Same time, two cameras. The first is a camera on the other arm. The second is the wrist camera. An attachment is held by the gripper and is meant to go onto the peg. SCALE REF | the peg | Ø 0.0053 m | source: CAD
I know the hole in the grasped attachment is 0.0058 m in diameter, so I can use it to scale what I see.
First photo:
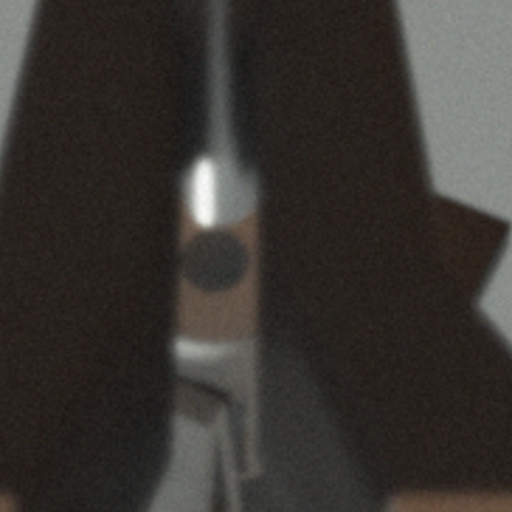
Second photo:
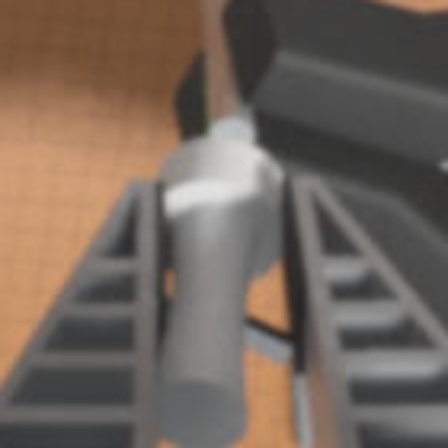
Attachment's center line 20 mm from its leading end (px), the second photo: x=207, y=315
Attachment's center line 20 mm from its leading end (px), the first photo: x=228, y=370
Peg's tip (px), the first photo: x=220, y=195
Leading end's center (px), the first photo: x=214, y=260
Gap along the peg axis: 12.2 mm
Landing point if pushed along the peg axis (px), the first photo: x=213, y=168
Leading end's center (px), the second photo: x=220, y=188
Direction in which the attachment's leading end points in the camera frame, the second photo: [0.17, -0.46, 0.87]
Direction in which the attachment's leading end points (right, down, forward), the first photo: [-0.05, -0.63, -0.77]
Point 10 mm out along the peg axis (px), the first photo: x=221, y=271
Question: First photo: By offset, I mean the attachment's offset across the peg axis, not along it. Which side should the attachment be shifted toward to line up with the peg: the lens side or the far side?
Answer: the lens side
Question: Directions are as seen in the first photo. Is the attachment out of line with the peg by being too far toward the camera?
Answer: No
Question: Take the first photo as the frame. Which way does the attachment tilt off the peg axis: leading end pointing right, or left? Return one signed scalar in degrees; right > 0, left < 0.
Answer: -3
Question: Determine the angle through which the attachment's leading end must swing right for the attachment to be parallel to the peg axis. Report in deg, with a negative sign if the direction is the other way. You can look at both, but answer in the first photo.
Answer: +3
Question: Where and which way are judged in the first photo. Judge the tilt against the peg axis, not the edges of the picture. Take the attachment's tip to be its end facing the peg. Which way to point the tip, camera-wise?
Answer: Away from the camera.
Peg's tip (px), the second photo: x=231, y=136
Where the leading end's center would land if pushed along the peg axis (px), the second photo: x=215, y=125
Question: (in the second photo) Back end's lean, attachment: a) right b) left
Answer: b
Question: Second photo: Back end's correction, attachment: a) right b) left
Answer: a
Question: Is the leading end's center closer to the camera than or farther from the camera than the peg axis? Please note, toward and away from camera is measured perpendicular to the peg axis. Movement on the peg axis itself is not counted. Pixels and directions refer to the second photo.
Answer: Closer
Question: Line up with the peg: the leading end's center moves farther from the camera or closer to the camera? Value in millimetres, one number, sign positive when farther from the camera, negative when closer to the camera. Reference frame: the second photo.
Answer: +1.8
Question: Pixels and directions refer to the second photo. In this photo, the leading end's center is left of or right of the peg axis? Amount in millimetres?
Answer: 1.9 mm left
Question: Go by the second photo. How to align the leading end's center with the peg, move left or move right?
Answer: Right
